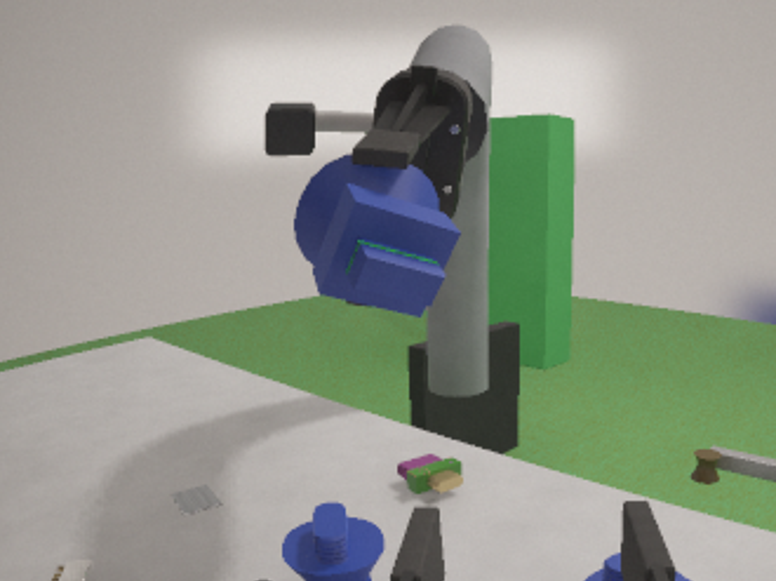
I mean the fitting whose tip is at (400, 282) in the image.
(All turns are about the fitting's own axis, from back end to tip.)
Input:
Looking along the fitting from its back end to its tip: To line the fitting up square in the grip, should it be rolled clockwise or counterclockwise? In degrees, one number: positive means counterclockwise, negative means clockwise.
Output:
-19.1
